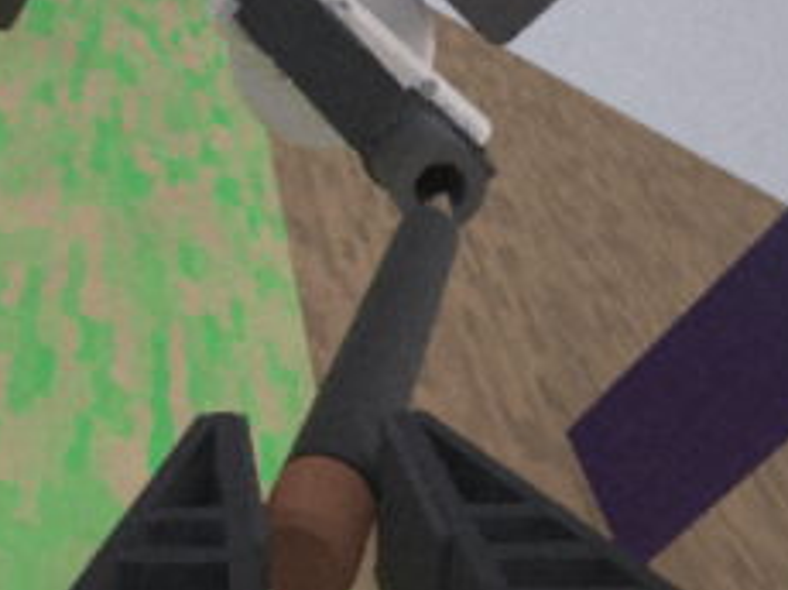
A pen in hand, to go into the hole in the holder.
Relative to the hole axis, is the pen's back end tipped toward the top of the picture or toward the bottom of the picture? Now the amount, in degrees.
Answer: 0°
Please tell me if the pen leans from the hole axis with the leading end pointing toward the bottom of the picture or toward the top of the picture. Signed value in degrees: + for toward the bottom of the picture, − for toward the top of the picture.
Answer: 0
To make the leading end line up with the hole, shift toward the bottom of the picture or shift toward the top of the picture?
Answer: Down
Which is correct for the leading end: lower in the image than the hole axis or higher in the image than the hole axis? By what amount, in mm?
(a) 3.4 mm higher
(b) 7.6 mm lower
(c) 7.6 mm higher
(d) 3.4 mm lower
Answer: c
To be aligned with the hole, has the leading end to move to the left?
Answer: No
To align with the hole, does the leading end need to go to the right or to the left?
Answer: Right
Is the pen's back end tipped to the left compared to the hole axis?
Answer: Yes
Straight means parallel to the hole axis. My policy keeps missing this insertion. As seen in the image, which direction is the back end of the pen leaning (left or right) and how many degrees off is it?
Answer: Left, 21 degrees
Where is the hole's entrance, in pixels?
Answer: (440, 188)
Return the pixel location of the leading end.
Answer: (444, 193)
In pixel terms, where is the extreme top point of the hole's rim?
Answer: (442, 162)
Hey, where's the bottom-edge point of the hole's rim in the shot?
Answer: (438, 214)
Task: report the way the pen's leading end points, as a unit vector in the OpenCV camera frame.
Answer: [0.34, -0.24, 0.91]
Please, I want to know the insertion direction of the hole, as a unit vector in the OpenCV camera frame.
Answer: [-0.02, -0.25, 0.97]
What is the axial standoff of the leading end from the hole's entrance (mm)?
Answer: 26.6 mm
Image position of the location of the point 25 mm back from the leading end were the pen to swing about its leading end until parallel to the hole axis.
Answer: (488, 247)
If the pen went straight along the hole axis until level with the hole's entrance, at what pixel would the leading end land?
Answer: (408, 150)
